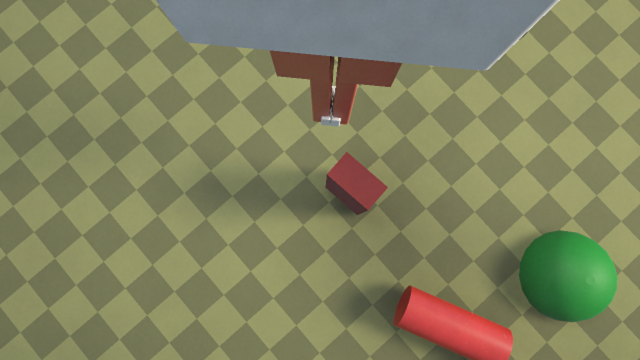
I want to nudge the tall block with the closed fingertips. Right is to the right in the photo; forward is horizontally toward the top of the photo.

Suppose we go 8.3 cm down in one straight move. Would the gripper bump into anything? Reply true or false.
false
